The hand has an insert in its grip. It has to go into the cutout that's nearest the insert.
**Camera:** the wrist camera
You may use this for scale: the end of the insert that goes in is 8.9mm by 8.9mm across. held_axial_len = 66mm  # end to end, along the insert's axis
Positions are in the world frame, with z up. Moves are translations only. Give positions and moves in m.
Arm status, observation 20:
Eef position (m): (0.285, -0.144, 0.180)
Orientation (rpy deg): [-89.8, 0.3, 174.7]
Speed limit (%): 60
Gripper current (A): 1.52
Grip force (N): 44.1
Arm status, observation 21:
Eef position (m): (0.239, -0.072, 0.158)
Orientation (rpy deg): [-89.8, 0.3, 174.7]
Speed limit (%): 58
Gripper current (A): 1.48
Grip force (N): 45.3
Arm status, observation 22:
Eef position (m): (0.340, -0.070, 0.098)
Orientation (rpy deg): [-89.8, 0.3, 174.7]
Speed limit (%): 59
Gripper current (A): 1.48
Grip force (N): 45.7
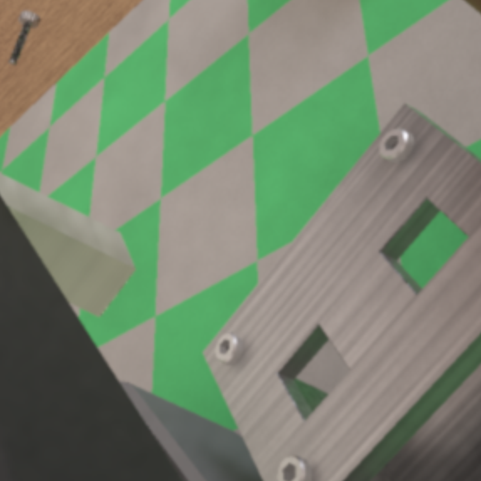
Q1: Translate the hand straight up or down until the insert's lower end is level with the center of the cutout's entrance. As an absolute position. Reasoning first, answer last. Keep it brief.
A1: Now at (0.340, -0.070, 0.098)
Move by (0.000, 0.000, -0.035)
x: 0.340 + 0.000 = 0.340
y: -0.070 + 0.000 = -0.070
z: 0.098 - 0.035 = 0.063
So: (0.340, -0.070, 0.063)
